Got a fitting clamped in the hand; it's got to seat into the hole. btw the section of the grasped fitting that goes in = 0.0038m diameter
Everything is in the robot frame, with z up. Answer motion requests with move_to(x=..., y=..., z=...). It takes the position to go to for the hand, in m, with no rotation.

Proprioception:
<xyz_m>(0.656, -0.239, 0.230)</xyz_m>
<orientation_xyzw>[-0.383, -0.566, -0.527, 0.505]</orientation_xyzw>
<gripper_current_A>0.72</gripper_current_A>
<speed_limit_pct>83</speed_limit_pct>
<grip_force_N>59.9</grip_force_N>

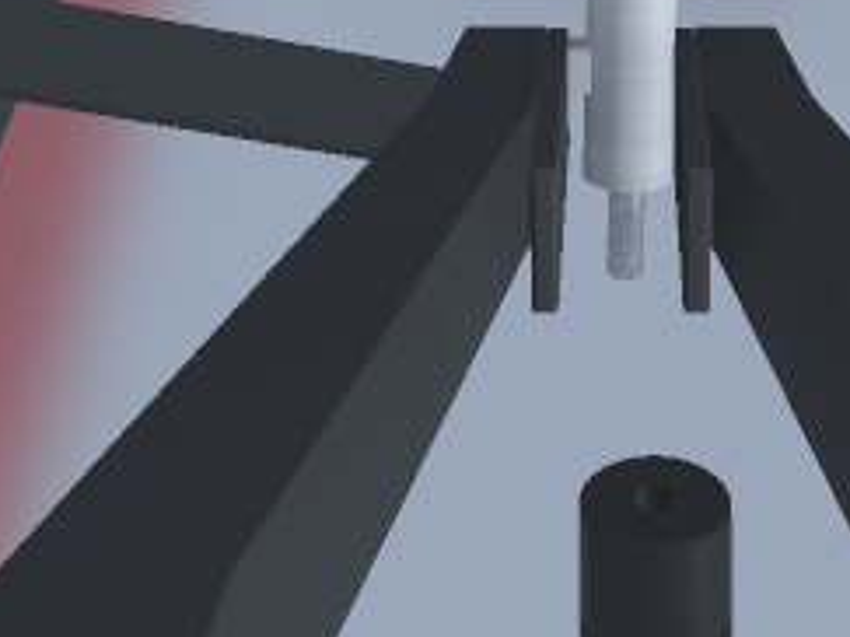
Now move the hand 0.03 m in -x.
move_to(x=0.626, y=-0.239, z=0.230)
